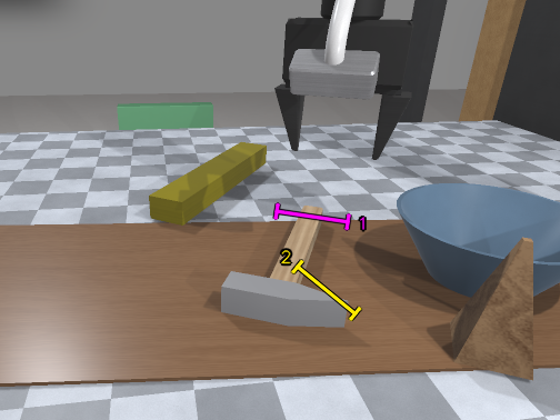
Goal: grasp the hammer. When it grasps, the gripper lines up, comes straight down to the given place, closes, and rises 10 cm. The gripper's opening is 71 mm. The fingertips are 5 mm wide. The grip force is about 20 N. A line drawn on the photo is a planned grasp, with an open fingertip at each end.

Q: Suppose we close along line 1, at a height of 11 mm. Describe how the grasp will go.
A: It swings in the fingers, since they grip too far from its center of mass.
